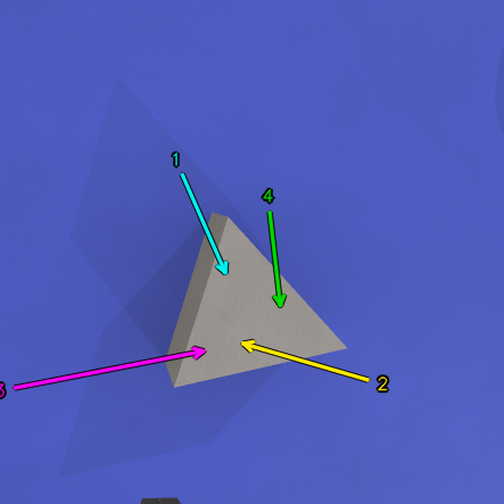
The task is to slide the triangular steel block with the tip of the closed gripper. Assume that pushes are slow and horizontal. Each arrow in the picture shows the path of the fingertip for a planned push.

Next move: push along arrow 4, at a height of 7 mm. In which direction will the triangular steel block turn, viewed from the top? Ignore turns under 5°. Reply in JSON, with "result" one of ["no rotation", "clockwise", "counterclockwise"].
{"result": "clockwise"}
